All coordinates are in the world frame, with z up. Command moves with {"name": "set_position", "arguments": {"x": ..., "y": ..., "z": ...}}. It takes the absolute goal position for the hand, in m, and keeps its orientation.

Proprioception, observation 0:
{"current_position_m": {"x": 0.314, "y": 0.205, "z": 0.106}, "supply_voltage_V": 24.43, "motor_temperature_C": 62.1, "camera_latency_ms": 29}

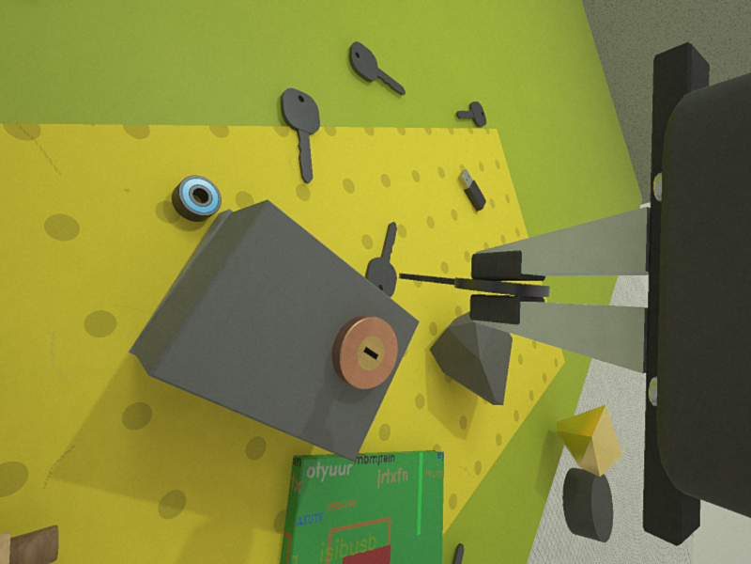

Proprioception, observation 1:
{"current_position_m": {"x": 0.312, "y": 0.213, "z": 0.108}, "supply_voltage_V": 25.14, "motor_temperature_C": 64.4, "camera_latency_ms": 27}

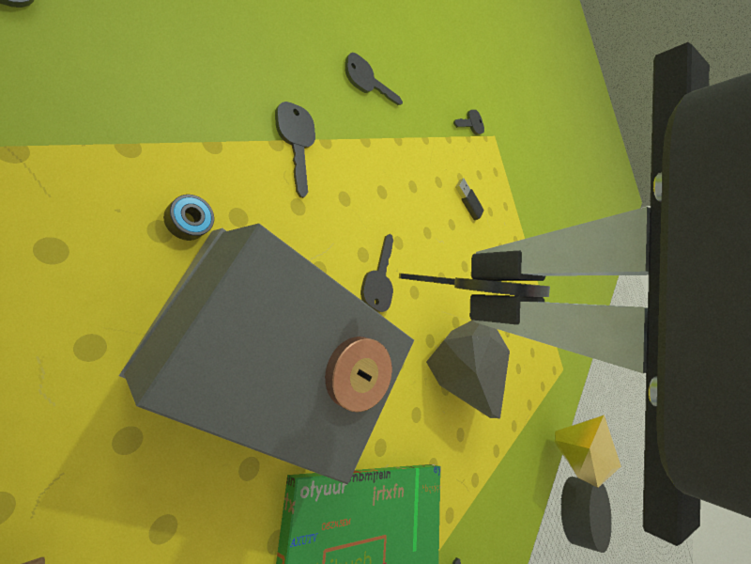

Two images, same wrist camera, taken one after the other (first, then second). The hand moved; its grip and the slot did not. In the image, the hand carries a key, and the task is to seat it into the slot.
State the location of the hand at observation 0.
{"x": 0.314, "y": 0.205, "z": 0.106}
